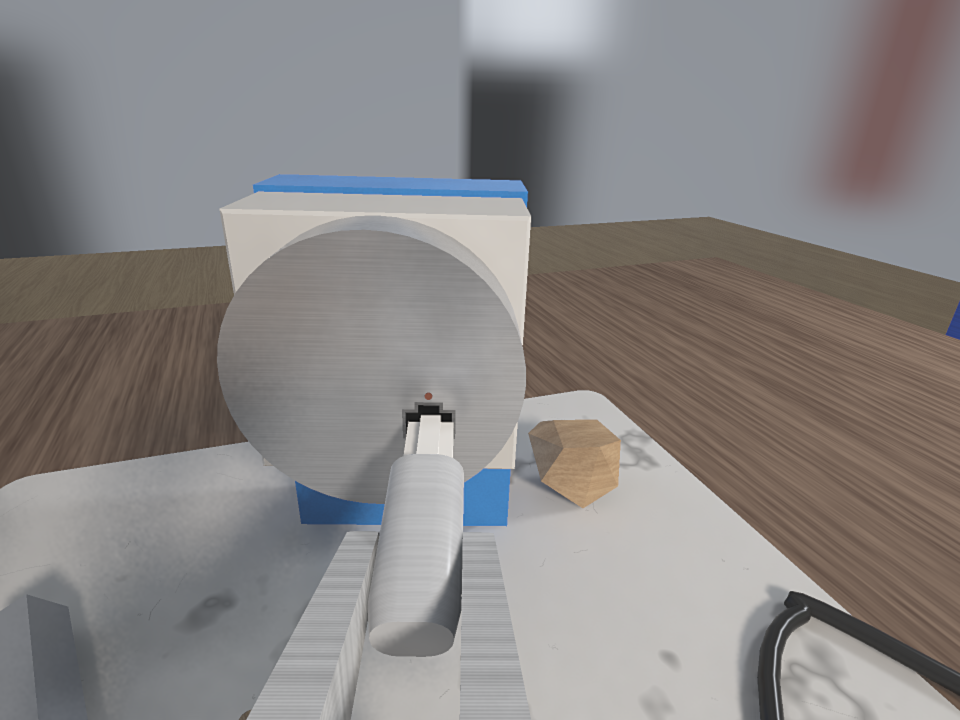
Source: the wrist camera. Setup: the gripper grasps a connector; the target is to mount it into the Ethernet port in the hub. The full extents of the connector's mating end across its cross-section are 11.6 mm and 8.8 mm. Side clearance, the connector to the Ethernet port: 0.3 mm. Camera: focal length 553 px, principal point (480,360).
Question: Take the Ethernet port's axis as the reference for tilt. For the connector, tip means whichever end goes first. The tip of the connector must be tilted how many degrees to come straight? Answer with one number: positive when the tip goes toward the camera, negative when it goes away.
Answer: -8.6°

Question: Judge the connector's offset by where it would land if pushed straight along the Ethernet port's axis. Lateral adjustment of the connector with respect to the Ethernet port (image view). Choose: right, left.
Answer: Left
